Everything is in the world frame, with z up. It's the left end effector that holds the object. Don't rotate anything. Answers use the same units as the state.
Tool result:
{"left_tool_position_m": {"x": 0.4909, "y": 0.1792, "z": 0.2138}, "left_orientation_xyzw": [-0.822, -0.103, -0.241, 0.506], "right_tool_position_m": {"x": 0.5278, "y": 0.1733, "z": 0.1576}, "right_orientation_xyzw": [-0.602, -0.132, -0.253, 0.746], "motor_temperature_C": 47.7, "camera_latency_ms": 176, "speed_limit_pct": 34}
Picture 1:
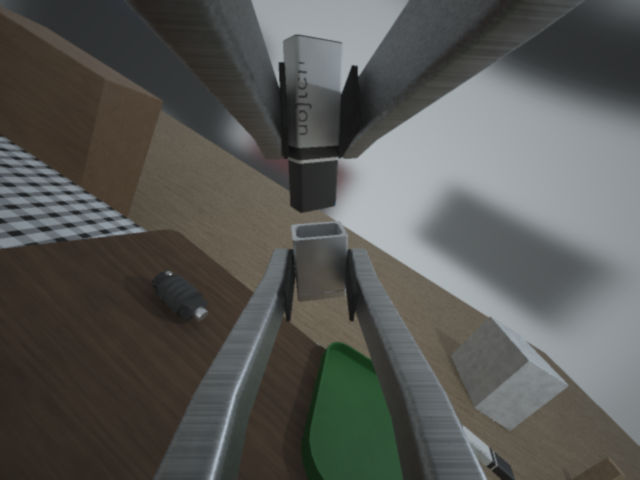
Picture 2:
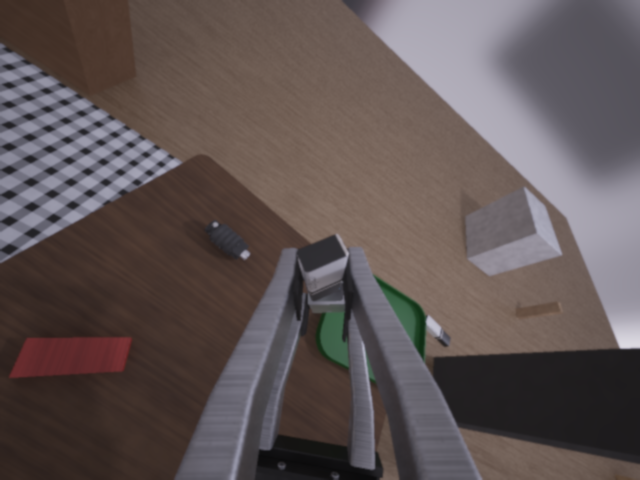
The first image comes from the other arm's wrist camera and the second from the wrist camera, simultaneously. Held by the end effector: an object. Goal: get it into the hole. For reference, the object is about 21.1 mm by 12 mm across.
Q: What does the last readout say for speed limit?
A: 34%
